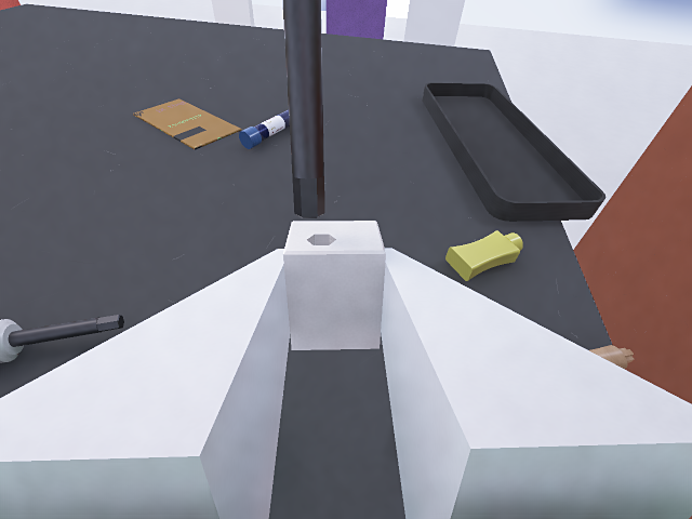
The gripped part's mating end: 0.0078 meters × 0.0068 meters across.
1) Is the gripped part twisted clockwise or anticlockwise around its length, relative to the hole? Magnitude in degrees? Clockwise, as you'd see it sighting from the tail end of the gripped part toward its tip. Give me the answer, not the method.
Anticlockwise, 3°
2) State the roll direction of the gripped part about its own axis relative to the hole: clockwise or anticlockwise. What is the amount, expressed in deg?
Anticlockwise, 3°
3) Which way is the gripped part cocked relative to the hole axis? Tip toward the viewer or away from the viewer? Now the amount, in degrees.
Toward, 5°
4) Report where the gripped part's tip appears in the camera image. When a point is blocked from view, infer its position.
(309, 214)
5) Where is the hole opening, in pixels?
(321, 239)
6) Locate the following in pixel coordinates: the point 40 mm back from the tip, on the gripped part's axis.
(303, 31)
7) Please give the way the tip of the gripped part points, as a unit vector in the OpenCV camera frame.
[-0.01, 0.91, 0.41]
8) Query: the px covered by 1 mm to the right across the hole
3.7
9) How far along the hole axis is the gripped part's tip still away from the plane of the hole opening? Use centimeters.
0.72 cm
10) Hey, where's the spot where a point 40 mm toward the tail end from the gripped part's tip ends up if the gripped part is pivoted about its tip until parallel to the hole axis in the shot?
(301, 28)
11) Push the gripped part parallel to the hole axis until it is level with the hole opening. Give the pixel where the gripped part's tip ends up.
(311, 240)
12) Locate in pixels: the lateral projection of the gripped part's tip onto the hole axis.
(320, 214)
